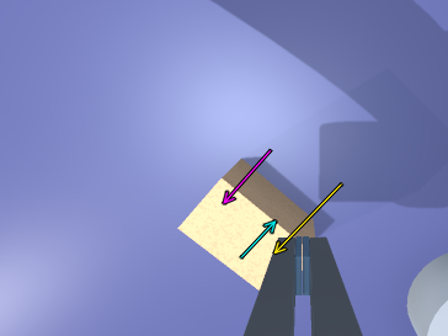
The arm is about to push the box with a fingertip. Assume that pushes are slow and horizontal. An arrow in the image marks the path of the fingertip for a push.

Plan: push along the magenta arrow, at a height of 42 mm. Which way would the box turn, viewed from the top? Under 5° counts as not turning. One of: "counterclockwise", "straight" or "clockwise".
counterclockwise
